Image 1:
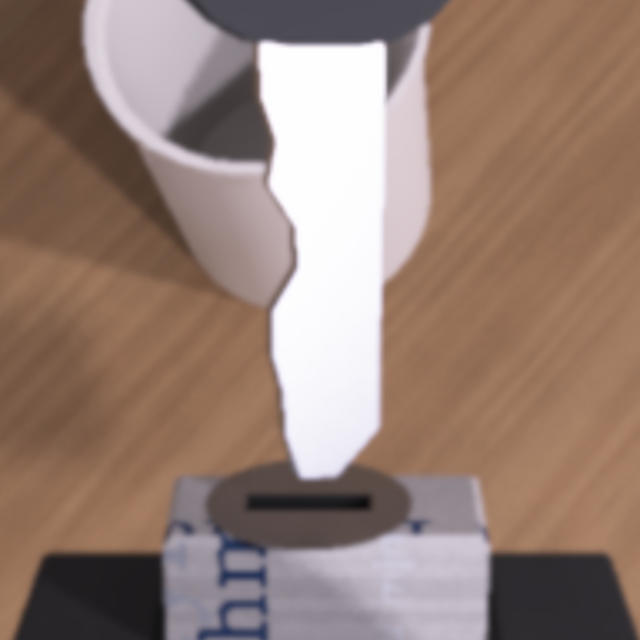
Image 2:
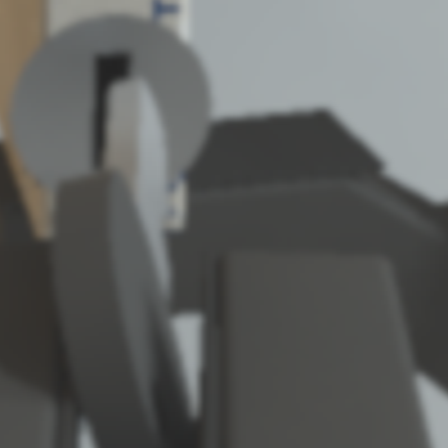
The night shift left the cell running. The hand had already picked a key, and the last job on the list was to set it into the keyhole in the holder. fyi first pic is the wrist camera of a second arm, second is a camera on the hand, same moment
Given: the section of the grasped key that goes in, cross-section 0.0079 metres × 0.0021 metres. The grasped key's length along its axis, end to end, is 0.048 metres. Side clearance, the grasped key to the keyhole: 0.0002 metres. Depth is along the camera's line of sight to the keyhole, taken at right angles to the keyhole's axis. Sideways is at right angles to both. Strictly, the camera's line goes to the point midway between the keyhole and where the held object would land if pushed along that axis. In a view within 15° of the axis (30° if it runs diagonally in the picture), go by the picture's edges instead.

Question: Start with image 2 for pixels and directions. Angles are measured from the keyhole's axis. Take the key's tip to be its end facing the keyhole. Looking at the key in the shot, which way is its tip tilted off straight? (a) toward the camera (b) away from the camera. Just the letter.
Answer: b
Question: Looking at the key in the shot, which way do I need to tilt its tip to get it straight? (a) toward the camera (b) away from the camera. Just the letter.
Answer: a
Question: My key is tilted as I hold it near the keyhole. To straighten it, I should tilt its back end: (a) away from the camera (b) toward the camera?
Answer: a
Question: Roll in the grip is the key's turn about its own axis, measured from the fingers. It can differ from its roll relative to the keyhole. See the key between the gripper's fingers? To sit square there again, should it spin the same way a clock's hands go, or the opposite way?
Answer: It should spin the same way as a clock's hands, by 17°.
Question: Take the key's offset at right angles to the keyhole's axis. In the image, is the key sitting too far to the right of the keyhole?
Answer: Yes
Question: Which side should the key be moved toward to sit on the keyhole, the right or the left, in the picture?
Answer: left
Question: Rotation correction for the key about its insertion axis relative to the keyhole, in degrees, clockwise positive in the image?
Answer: +16
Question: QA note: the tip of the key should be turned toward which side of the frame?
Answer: Left
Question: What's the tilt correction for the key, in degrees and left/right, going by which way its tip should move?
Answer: 10° left
